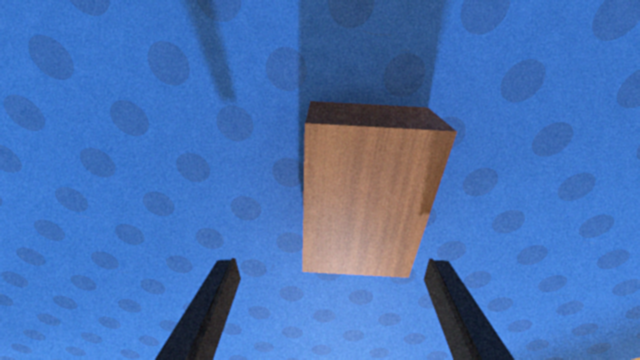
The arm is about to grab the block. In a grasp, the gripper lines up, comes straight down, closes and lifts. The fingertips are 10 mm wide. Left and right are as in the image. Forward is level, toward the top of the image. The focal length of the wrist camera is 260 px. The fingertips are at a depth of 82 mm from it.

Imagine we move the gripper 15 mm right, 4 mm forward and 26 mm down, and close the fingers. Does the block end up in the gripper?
Yes

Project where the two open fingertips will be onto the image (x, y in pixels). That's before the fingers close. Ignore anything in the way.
(294, 209) and (446, 209)

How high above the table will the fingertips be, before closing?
11 mm

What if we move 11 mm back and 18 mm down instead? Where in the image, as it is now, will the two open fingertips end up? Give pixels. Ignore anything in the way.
(256, 251) and (405, 251)

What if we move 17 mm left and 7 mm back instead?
(192, 281) and (369, 282)
